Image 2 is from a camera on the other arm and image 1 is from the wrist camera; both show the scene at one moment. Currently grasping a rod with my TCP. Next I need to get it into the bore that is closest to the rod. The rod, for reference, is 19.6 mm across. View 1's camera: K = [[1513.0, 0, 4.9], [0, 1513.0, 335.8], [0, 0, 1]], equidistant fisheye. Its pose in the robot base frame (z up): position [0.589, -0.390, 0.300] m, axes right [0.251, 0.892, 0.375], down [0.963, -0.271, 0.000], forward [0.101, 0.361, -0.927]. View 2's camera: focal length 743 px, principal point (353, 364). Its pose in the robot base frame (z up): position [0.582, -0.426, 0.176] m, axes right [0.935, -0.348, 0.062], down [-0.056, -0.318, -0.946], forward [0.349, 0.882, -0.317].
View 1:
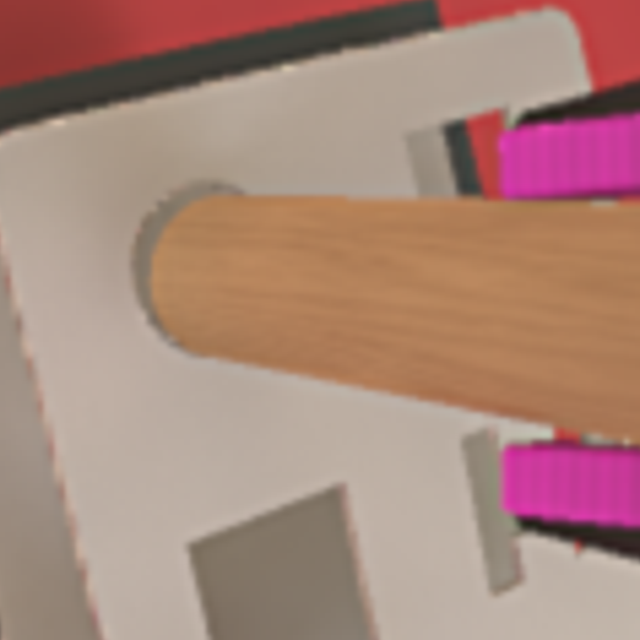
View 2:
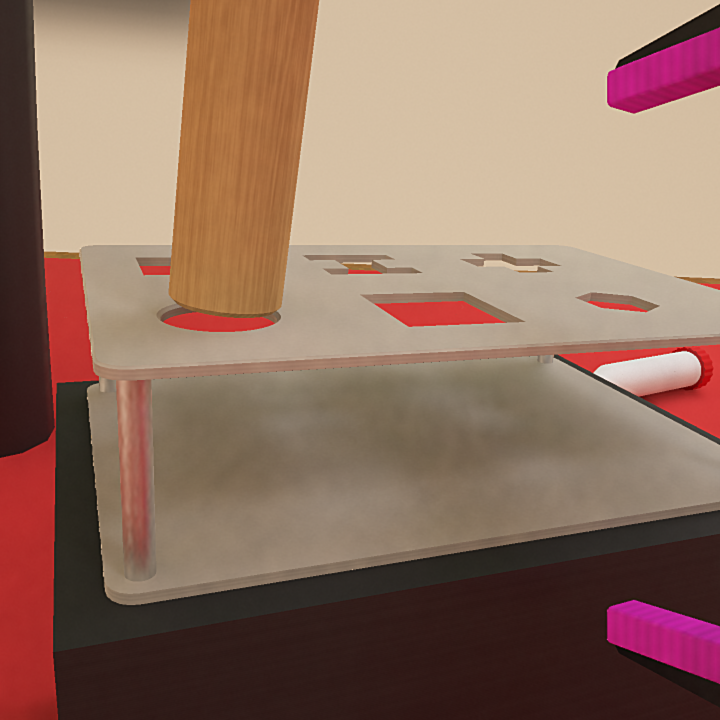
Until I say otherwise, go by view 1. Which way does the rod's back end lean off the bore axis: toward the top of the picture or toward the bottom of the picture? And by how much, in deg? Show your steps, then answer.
Leading end at (218, 276)
50 mm back along its center line: (491, 306)
If it were straight, that would be at (490, 257)
The difference has a component of 48.4 px toward the bottom of the picture
At about 10.94 px/mm, that's 48.4 / 10.94 = 4.4 mm
Its back end leans asin(4.4 / 50) = 5° that way, so its leading end points toward the top of the picture
So: down, 5 degrees
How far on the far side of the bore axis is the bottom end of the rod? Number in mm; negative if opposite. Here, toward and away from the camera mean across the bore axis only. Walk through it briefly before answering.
View 1: leading end at (218, 276), bore at (210, 268)
View 2: leading end at (225, 303), bore at (219, 314)
Let g be the gap along the axis, d the offset away from view 1's camera, and s the offset downward in view 1
s ≈ 1.0 mm
In view 1 it looks 0.9 mm out along the axis: 0.5 g + 0.87 d = 0.9
In view 2 it looks 1.9 mm out along the axis: 0.97 g + 0.26 d = 1.9
Solving: g = 2.0 mm, d = -0.1 mm
So: -0.1
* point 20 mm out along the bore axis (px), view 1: (300, 261)
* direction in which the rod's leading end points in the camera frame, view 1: [-0.38, -0.09, 0.92]
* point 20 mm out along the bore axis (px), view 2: (220, 199)
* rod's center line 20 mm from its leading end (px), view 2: (236, 188)
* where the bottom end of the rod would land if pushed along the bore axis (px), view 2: (225, 315)
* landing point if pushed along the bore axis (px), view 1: (210, 277)
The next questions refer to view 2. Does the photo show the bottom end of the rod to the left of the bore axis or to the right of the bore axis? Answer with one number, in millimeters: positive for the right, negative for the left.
+1.0
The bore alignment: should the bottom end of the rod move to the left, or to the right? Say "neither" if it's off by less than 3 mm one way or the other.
neither
